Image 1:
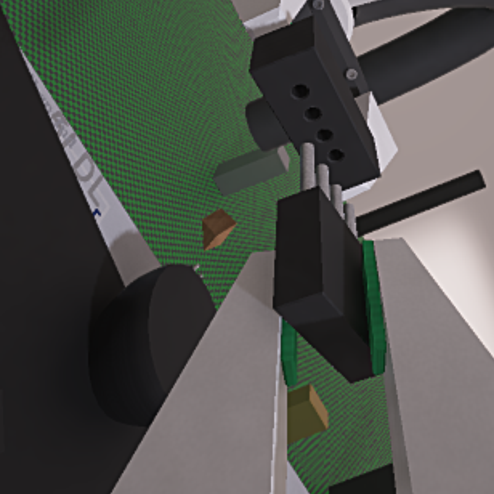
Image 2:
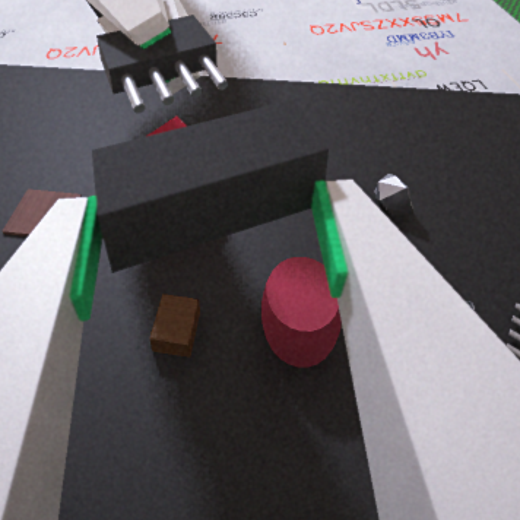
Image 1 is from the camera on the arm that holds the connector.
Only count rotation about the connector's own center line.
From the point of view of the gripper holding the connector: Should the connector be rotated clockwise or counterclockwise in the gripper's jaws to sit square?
clockwise
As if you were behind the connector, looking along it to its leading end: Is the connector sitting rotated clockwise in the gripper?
no
